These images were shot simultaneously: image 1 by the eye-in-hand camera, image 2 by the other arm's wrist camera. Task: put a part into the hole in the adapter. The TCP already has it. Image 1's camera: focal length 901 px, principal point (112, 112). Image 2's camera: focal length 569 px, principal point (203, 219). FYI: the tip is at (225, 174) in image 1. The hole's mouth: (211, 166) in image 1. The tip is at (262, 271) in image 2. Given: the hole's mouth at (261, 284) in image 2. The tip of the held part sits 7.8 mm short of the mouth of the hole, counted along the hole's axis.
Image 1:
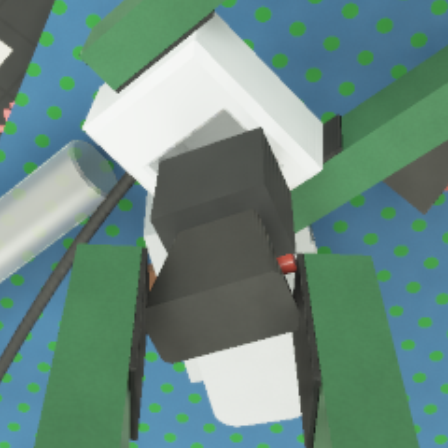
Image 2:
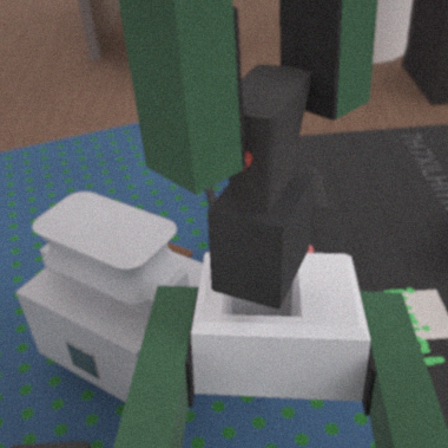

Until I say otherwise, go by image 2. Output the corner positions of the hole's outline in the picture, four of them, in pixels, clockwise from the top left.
(230, 258), (294, 260), (298, 314), (225, 312)
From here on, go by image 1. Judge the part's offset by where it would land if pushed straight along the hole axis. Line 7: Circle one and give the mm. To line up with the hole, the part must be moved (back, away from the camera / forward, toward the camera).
Back, away from the camera, 4 mm
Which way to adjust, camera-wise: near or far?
Far.
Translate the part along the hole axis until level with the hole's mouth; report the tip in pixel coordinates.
(228, 155)
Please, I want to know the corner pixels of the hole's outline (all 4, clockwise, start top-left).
(147, 168), (224, 112), (278, 165), (199, 217)
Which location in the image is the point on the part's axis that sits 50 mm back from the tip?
(220, 317)
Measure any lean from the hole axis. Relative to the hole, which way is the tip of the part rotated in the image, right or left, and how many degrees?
Left, 4 degrees
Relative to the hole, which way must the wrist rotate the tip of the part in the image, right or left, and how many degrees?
Right, 4 degrees
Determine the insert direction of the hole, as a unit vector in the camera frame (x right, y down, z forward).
[0.20, -0.51, 0.84]
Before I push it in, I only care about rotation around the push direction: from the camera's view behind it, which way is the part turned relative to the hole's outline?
Clockwise
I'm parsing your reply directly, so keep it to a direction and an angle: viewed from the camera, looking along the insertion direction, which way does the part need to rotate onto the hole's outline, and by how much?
counterclockwise 20°
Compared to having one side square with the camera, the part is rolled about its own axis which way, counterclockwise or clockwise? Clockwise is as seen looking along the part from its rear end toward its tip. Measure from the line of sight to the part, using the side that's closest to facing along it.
counterclockwise
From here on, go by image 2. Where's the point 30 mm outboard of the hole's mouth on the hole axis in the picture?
(263, 186)
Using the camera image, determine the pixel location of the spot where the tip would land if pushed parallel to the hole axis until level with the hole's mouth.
(261, 296)
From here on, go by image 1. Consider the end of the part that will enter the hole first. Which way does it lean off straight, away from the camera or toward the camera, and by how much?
Away from the camera, 4°
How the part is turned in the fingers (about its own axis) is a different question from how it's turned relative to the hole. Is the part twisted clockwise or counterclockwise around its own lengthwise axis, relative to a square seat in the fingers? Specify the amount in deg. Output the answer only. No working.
counterclockwise, 24 degrees
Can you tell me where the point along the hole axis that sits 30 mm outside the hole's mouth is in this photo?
(196, 246)
